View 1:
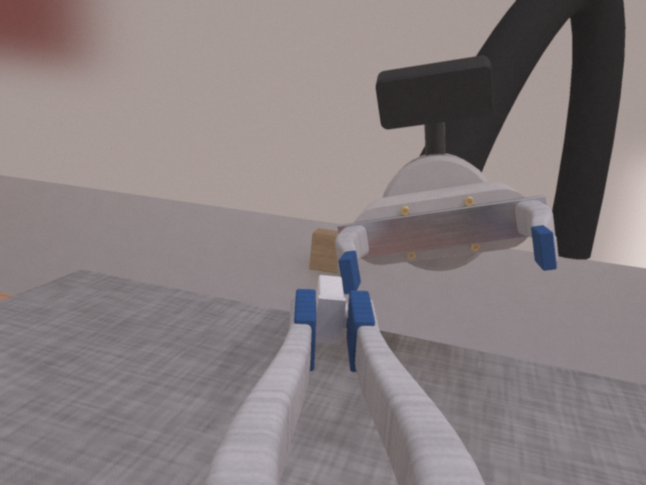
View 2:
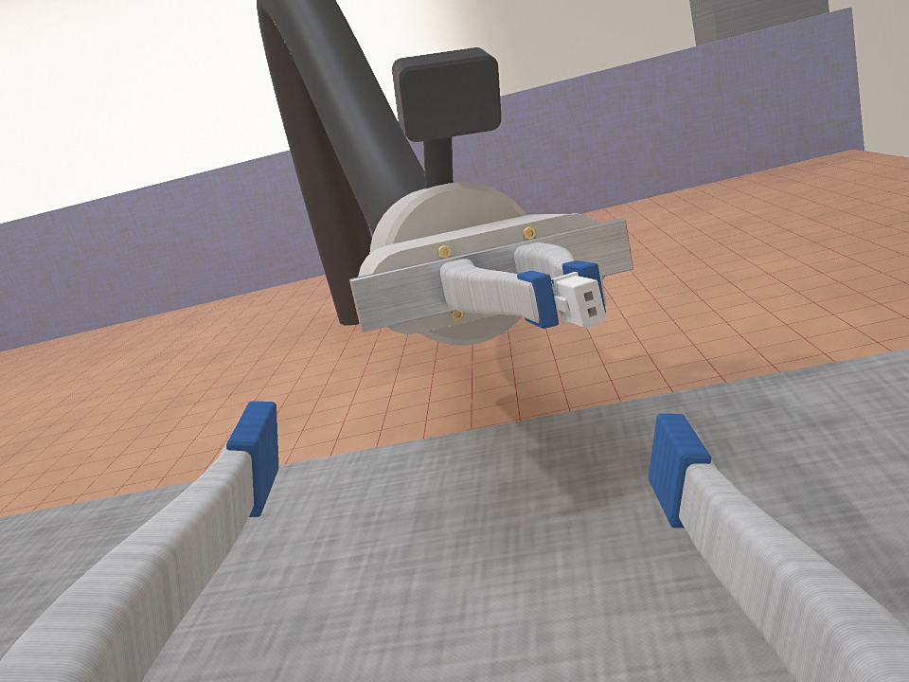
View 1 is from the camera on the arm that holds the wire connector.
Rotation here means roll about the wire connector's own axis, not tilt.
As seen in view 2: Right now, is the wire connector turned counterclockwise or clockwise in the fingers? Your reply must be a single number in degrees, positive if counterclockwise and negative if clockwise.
4.0
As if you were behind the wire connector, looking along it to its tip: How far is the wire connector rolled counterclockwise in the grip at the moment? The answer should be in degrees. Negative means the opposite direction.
-4.0
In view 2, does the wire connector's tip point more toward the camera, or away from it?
toward
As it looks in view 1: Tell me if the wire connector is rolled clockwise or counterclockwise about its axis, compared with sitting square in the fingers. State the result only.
clockwise
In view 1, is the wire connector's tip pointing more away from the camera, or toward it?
away
